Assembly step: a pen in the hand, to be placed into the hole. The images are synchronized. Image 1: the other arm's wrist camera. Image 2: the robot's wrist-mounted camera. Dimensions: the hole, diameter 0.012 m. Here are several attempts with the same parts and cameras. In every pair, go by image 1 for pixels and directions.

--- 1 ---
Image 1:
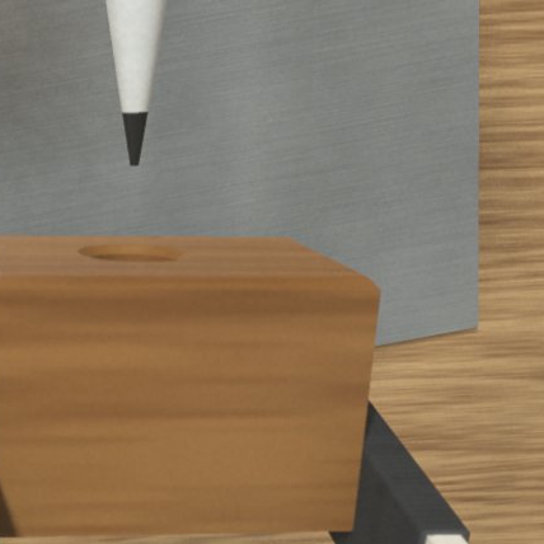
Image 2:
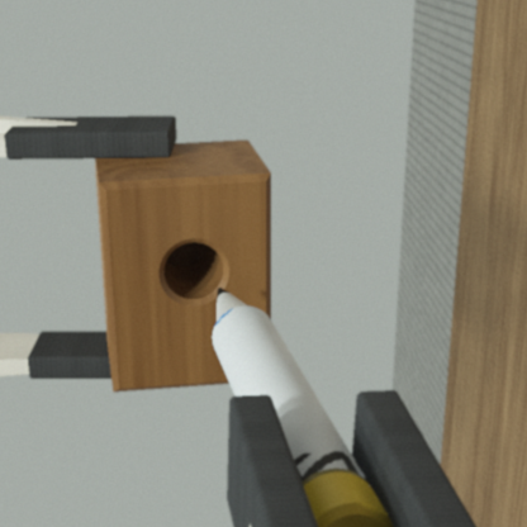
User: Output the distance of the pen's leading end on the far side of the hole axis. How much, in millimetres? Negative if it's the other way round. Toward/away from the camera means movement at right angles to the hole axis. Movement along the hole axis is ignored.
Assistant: 3.8

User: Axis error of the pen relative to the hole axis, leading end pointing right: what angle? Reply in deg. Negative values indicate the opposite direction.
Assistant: 2

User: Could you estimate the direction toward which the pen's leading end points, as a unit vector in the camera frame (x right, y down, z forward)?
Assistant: [0.01, 0.95, 0.31]

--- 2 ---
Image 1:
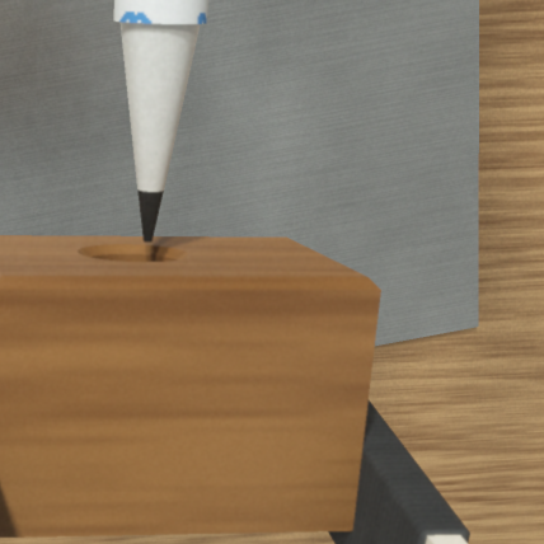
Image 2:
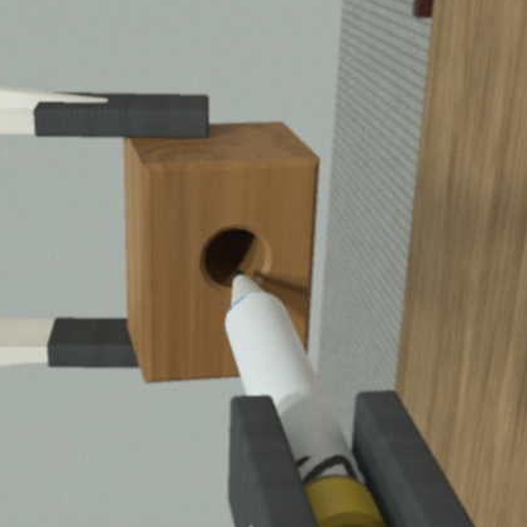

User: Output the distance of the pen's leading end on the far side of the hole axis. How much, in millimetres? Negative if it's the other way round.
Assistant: 0.4

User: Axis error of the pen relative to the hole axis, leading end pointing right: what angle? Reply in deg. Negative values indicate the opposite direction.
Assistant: 0

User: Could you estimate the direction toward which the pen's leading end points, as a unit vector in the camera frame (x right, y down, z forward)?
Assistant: [-0.02, 0.92, 0.40]

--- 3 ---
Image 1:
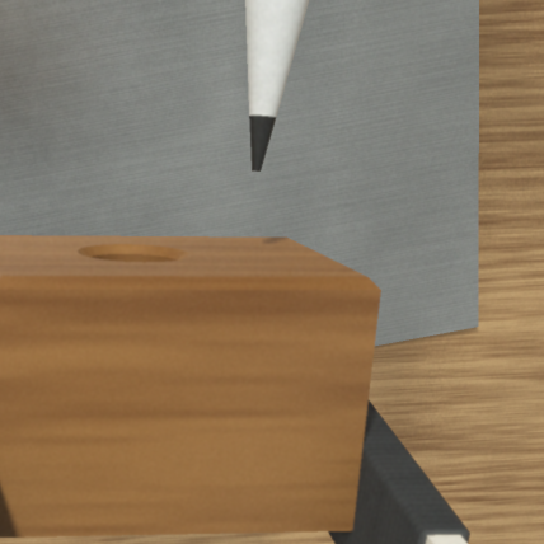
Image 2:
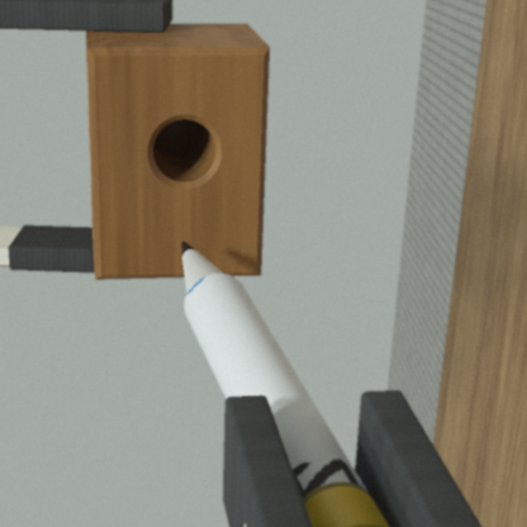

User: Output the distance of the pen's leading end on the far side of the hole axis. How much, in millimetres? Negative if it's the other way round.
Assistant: 2.3

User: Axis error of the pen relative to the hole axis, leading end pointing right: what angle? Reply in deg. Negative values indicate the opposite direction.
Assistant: -3

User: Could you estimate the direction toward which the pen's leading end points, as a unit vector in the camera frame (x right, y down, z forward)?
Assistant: [-0.09, 0.98, 0.20]
